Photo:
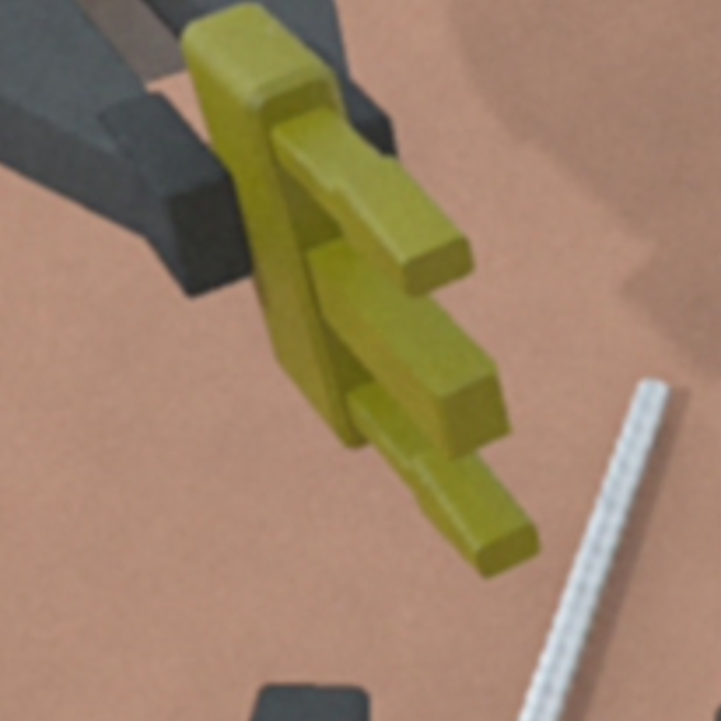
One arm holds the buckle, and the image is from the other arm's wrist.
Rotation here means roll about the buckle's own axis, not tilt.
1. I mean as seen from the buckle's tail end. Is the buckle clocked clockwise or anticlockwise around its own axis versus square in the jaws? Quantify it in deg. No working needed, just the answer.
3.0° clockwise
